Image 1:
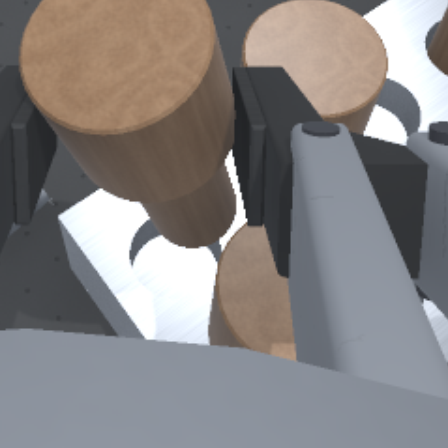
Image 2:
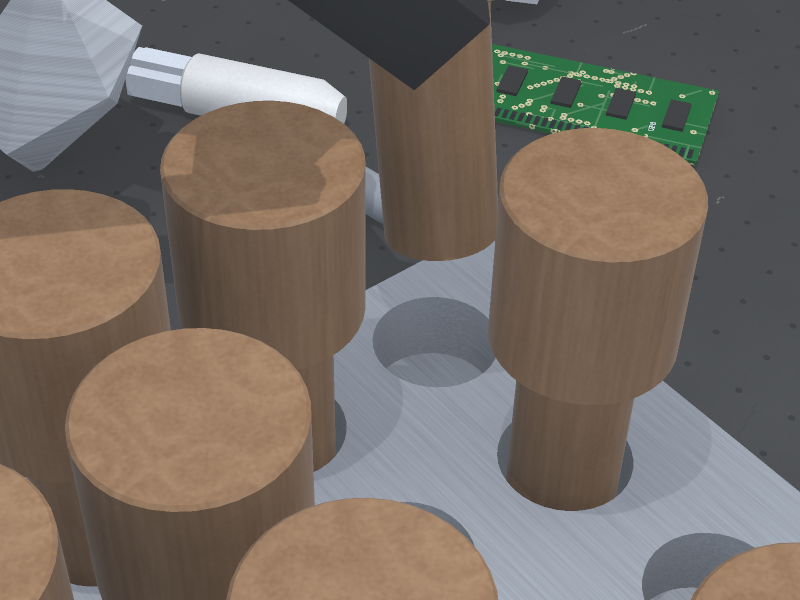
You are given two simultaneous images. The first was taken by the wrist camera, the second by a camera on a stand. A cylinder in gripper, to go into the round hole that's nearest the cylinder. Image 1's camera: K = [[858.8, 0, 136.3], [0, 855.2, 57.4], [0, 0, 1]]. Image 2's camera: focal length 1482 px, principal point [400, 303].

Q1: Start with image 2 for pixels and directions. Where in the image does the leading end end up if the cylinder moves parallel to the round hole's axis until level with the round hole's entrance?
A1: [435, 354]

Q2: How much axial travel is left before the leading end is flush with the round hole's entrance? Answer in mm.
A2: 29 mm

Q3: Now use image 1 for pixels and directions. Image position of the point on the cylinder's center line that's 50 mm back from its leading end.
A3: [144, 105]

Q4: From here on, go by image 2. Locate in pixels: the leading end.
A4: [441, 230]

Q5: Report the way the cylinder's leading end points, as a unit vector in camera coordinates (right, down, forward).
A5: [0.07, 0.83, 0.55]

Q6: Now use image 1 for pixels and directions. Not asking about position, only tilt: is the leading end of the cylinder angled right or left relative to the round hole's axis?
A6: right

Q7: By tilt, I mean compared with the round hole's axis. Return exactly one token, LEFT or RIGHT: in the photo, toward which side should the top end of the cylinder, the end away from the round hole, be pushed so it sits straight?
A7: RIGHT

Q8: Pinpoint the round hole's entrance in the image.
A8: [175, 253]

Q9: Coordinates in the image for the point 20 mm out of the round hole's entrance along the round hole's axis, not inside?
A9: [177, 221]

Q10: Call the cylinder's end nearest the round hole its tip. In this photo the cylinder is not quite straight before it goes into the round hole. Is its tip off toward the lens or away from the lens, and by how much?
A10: Away from the lens, 5°

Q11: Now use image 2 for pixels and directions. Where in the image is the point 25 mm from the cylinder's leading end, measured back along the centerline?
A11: [432, 88]

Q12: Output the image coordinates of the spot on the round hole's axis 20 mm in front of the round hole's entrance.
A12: [439, 256]

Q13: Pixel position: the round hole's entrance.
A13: [435, 340]

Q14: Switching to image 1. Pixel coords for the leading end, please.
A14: [193, 205]

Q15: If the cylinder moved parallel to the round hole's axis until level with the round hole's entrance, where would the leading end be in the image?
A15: [190, 254]

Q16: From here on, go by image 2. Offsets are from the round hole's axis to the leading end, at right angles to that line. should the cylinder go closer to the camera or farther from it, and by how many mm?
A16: farther from the camera, 3 mm

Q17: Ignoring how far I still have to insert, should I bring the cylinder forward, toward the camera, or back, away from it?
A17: I should bring it back.

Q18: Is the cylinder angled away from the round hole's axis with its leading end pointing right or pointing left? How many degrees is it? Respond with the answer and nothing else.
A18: right, 5°
